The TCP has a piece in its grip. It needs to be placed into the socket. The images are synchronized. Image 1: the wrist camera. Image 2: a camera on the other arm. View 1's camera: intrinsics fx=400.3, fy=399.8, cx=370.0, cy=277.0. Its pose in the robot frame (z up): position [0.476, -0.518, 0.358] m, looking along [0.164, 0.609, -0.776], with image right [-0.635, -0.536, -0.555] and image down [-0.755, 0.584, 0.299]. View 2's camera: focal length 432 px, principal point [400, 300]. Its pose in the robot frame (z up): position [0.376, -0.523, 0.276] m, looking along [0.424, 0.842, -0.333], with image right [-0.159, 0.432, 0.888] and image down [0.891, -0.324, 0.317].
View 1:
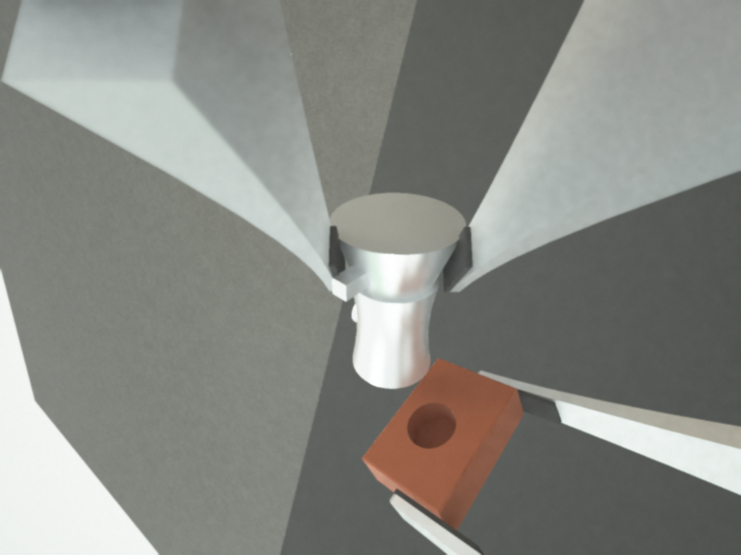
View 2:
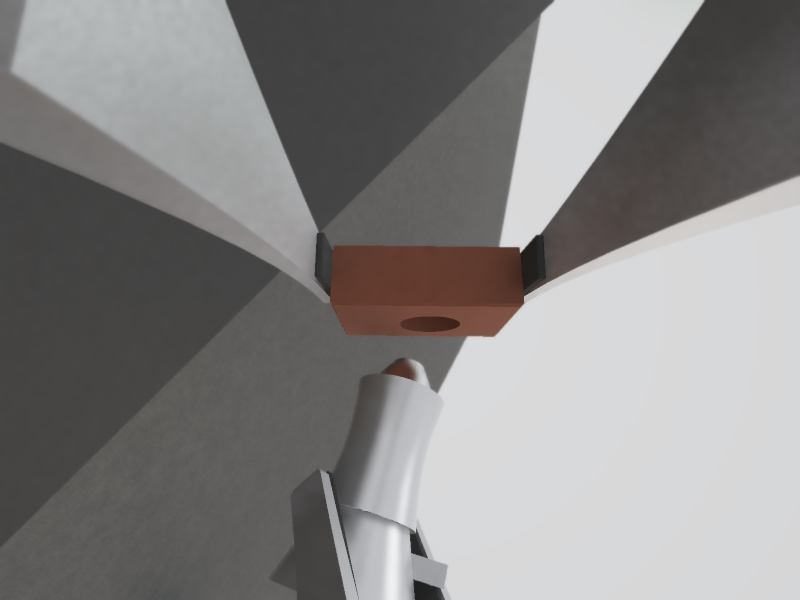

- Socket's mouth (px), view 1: [431, 424]
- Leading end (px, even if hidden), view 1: [390, 377]
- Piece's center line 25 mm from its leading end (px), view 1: [392, 334]
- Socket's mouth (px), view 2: [429, 324]
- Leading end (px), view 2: [409, 365]
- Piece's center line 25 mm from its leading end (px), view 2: [390, 430]
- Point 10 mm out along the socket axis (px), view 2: [430, 354]
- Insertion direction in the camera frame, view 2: [0.01, -0.95, 0.31]
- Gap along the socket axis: 9.8 mm
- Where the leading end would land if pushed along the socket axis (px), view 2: [409, 340]
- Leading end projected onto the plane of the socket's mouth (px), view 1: [397, 391]
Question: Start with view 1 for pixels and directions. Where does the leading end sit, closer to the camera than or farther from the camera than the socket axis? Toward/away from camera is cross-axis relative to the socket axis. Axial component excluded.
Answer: Farther
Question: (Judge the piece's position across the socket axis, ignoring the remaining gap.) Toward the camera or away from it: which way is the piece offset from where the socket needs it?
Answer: Away
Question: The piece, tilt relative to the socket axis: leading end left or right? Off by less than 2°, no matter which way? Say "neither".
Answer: Left
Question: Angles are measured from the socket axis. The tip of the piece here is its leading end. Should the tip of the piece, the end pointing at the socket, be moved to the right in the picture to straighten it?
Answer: Yes
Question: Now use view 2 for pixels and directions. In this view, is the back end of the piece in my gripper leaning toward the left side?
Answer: Yes
